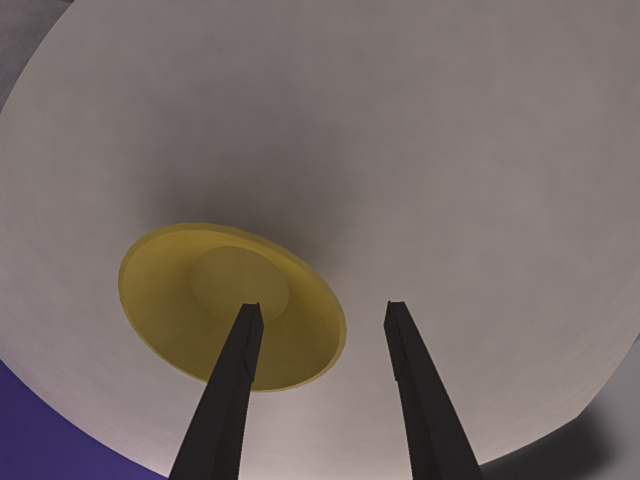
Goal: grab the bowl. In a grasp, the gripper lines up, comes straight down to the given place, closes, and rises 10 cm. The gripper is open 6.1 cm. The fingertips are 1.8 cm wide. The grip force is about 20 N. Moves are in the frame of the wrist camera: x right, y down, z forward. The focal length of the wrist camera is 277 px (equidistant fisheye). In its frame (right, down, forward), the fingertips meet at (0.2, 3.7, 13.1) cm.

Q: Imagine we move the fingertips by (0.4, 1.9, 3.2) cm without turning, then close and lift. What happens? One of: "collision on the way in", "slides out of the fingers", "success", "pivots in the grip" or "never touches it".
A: pivots in the grip

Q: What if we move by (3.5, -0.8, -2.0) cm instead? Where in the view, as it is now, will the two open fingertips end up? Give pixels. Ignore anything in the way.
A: (335, 311) and (468, 303)

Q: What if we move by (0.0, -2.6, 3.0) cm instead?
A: (271, 259) and (374, 257)

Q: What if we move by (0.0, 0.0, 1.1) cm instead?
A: (266, 309) and (380, 308)

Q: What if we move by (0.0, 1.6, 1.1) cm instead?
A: (267, 337) and (379, 335)

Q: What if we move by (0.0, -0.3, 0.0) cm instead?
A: (261, 308) and (385, 307)

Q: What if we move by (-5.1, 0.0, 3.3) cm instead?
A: (196, 297) and (288, 299)

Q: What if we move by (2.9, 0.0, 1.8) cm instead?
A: (320, 307) and (426, 303)
